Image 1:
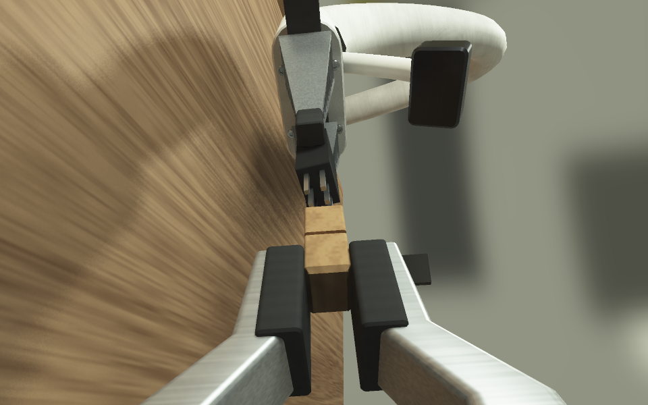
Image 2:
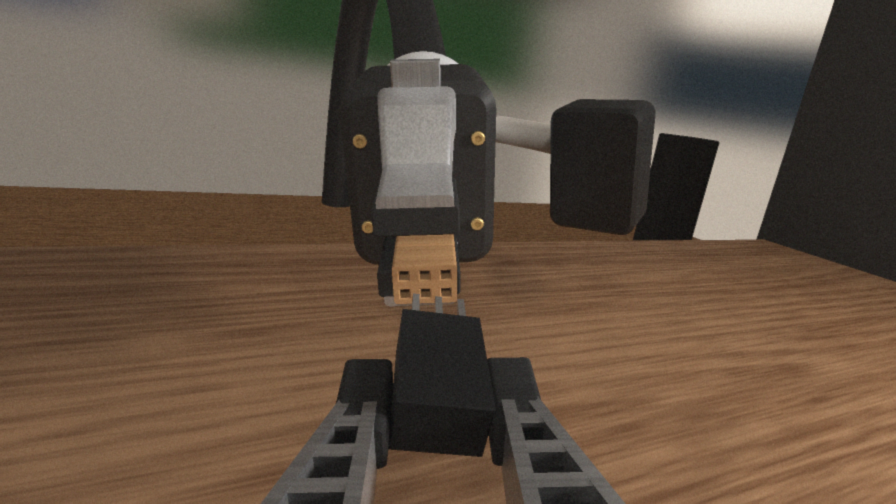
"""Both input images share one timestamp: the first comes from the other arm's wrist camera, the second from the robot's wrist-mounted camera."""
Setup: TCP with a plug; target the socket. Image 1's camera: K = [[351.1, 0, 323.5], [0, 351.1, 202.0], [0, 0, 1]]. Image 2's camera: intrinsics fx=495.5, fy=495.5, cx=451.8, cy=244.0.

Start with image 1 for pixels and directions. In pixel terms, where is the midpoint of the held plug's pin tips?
(319, 204)

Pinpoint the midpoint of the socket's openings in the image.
(325, 228)

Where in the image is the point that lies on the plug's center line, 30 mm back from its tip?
(317, 157)

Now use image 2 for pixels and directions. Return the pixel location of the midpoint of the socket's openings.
(425, 284)

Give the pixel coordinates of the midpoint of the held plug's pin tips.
(436, 308)

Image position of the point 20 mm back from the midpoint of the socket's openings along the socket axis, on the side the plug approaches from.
(424, 334)

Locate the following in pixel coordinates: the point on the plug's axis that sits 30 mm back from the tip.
(440, 403)

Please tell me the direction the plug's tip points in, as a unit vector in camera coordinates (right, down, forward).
[-0.05, -0.44, 0.90]

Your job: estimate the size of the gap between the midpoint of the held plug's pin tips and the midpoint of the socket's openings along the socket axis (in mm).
8.7 mm

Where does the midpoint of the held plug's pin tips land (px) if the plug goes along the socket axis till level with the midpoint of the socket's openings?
(435, 288)

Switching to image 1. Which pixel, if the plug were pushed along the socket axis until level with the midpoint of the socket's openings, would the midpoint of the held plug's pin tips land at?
(320, 221)

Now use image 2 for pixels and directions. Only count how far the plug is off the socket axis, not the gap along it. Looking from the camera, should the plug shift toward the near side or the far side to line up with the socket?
Near side

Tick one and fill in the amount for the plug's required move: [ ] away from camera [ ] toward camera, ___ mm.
Toward camera, 1.2 mm

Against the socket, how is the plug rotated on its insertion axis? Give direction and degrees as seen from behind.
Clockwise 11°

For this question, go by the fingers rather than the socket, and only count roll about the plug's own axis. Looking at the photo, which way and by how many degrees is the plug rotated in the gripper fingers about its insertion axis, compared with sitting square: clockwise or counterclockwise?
clockwise, 9°

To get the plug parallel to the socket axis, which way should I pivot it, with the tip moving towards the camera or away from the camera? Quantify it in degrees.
0°

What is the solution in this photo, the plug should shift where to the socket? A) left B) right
A

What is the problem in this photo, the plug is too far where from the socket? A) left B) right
B

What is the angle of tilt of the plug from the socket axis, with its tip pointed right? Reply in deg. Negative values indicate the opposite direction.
-1

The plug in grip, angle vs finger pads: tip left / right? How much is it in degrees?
Left, 1°

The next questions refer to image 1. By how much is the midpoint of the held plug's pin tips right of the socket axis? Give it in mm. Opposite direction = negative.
-1.3

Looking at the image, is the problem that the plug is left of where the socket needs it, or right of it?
It's left of it.
